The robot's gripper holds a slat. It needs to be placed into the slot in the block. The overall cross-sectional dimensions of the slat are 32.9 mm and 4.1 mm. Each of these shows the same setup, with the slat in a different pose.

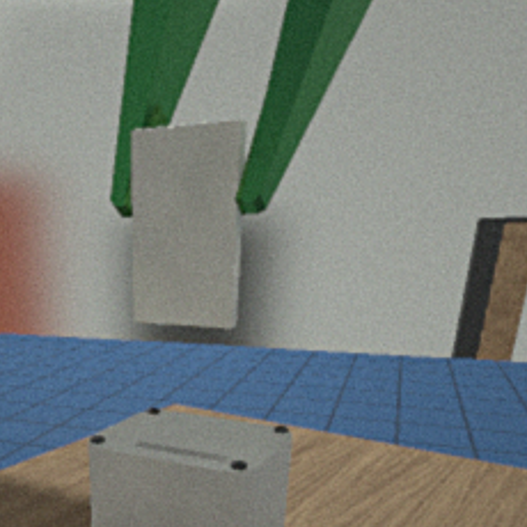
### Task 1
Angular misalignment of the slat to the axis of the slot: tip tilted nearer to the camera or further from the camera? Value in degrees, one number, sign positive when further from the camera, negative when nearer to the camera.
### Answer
0
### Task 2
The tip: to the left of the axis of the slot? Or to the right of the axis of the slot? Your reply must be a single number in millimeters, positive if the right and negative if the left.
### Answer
0.0
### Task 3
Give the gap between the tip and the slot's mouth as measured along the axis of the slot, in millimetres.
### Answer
41.4 mm

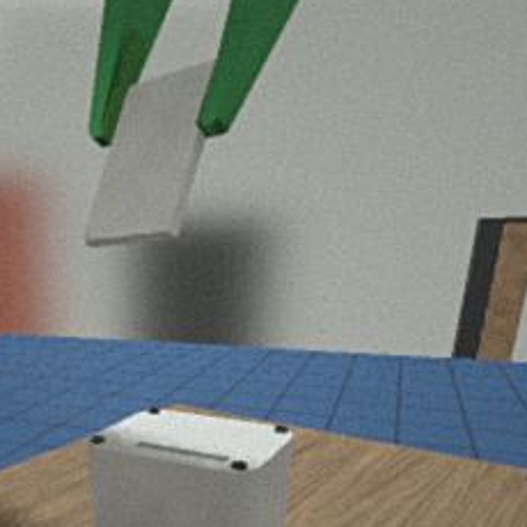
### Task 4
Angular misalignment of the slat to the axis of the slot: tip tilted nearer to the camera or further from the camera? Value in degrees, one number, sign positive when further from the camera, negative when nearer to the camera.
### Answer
-29
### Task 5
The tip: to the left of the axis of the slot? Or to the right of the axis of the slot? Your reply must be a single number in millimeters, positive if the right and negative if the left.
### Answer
-16.9
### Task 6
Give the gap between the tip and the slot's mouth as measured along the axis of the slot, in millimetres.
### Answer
65.6 mm

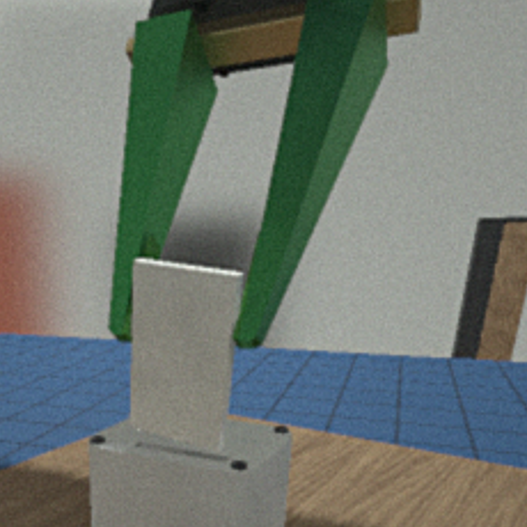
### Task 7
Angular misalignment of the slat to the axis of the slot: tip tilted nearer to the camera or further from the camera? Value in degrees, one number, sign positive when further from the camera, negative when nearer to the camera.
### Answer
7
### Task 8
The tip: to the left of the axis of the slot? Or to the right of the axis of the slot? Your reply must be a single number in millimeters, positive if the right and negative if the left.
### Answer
-1.9
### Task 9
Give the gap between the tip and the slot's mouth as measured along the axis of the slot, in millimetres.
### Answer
6.2 mm

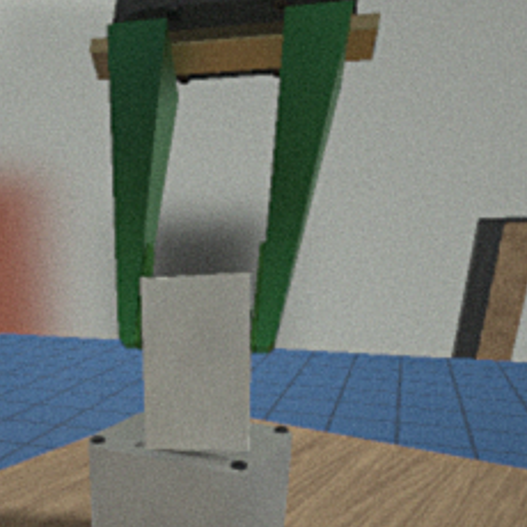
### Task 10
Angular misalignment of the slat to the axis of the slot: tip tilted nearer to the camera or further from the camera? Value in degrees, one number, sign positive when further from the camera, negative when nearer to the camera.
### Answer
-8
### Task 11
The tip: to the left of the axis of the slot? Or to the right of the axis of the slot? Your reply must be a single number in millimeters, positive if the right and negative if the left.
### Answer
5.1
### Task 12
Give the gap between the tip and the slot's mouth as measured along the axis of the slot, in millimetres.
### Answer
3.0 mm

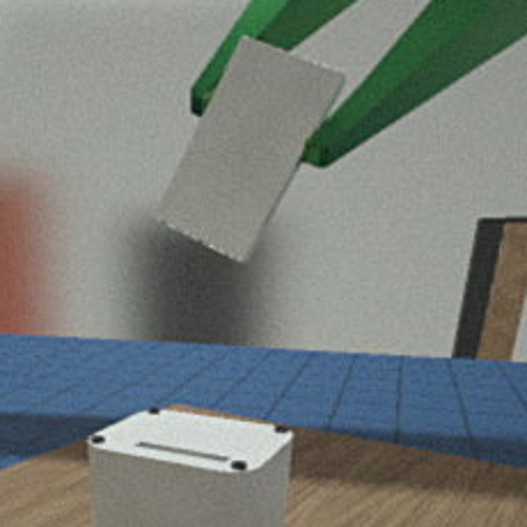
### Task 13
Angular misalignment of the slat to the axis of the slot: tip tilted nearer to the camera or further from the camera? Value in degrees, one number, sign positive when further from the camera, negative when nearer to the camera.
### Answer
-6
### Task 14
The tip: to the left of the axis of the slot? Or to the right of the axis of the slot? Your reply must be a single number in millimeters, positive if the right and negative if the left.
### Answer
4.1
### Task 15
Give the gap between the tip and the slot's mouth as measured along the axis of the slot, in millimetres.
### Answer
65.2 mm

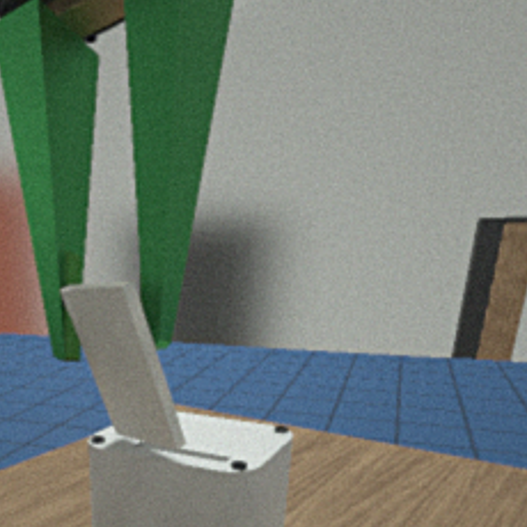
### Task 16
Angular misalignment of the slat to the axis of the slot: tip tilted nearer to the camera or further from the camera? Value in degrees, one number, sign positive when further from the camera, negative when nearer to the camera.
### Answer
9
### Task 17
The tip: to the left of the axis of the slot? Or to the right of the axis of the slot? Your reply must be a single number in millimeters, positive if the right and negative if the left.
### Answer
-10.5
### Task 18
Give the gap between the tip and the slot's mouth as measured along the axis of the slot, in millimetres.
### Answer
3.6 mm

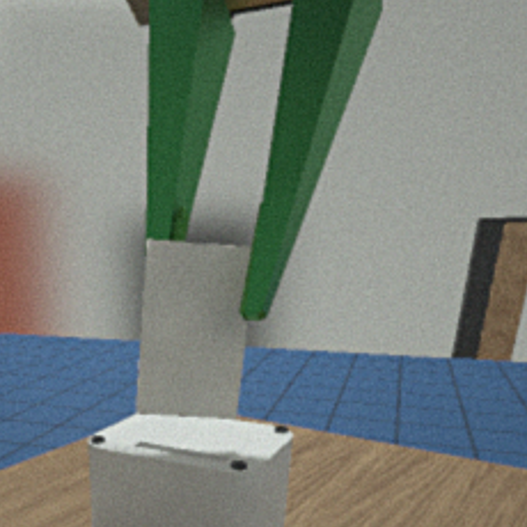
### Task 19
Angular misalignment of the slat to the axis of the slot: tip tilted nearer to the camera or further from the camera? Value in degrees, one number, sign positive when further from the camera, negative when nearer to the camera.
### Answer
-5
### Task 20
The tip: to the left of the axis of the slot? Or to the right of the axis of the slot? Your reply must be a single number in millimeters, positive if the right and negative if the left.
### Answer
1.3
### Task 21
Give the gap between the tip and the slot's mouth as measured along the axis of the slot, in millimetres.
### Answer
11.6 mm

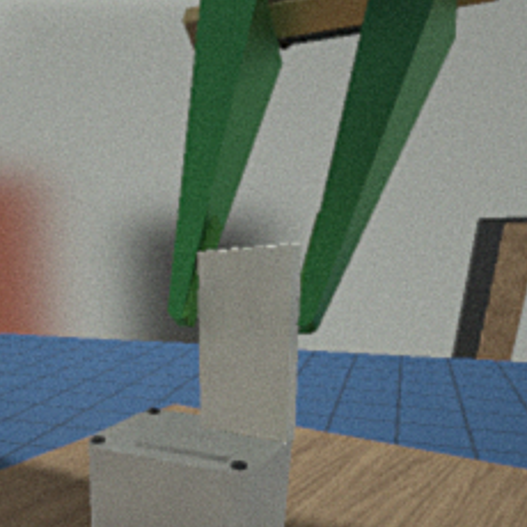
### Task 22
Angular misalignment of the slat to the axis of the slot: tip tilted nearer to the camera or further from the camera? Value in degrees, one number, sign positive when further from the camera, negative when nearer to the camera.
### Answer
-4
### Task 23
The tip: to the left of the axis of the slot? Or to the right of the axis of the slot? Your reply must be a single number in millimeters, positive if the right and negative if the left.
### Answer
20.0
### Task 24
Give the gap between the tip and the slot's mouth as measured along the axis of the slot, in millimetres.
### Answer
10.5 mm
